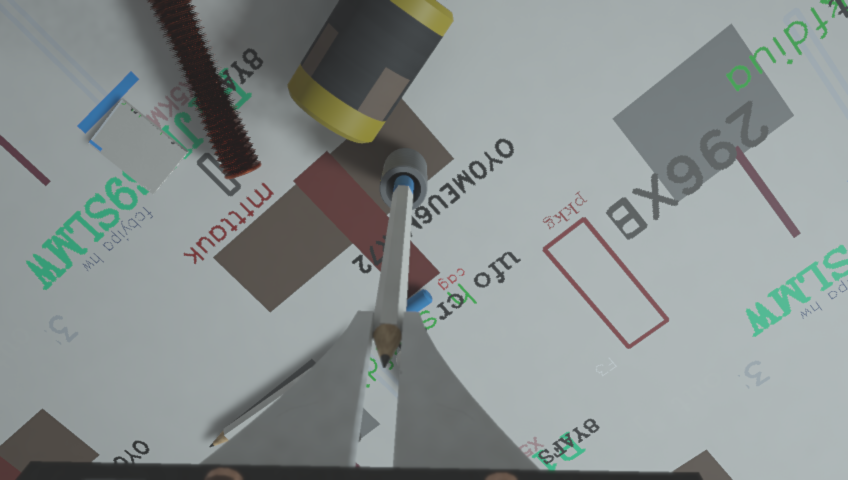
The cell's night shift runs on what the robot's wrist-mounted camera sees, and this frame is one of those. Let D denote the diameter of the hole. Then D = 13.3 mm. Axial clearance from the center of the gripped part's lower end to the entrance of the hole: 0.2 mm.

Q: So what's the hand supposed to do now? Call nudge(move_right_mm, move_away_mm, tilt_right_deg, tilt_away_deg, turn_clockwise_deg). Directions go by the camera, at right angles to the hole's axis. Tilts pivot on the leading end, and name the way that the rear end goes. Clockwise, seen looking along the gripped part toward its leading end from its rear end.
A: nudge(0.0, 2.0, 0, 0, 0)
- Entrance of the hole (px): (403, 189)
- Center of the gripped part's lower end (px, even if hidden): (404, 183)
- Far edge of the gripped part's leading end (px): (403, 190)
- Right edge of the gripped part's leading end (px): (410, 184)
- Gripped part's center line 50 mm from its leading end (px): (399, 228)
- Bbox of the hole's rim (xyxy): [385, 171, 421, 206]
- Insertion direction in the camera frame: [0.00, -0.35, 0.94]
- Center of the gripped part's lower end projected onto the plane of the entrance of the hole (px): (404, 183)
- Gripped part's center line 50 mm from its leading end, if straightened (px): (399, 228)
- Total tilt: 0°
